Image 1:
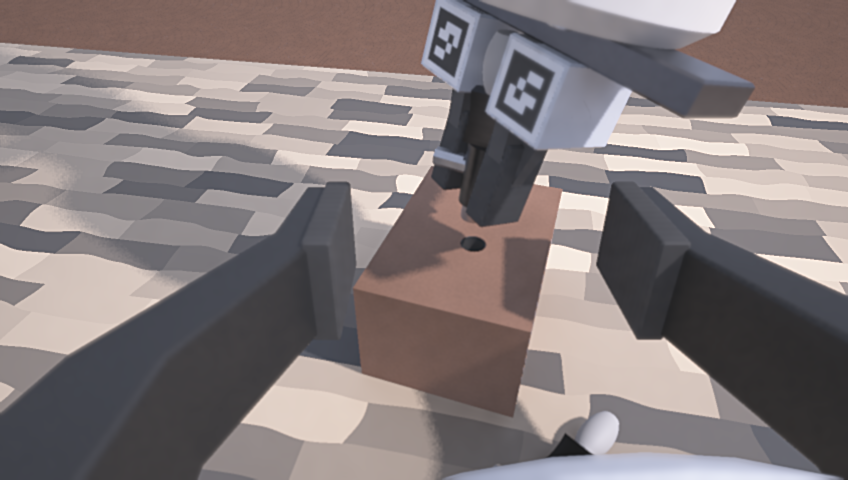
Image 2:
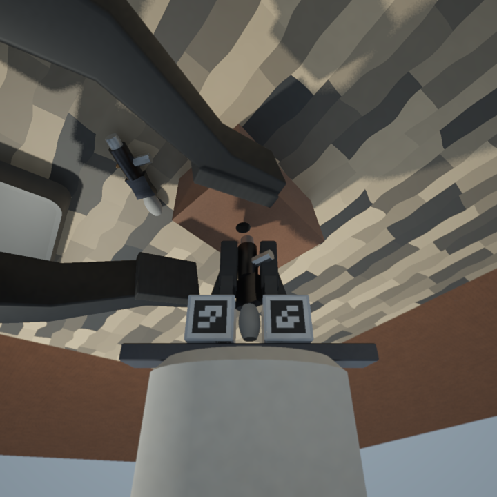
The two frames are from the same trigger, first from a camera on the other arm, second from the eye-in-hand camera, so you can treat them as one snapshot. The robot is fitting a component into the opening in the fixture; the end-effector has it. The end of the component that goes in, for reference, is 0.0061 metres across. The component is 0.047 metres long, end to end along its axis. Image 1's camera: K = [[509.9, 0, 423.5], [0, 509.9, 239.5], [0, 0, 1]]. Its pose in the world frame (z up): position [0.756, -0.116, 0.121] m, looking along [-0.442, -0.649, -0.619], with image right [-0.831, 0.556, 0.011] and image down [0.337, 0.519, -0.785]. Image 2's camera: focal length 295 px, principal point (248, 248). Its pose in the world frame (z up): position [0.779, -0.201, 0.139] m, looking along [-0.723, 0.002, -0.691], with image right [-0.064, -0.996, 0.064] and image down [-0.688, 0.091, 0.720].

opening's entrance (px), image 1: (473, 243)
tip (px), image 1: (471, 216)
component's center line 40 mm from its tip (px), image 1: (501, 66)
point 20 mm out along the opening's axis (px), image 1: (478, 181)
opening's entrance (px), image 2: (243, 227)
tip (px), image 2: (247, 239)
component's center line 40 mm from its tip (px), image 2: (249, 320)
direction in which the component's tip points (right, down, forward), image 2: [-0.02, -0.78, 0.62]
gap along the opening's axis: 8.3 mm
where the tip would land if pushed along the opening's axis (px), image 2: (246, 227)
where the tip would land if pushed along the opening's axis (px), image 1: (469, 241)
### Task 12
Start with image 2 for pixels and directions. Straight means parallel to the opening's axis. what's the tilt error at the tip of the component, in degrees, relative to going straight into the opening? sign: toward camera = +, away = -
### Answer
+5°
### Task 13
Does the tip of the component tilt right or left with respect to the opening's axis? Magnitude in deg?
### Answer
right, 3°
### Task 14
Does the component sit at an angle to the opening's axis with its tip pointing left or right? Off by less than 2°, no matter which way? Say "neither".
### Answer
right
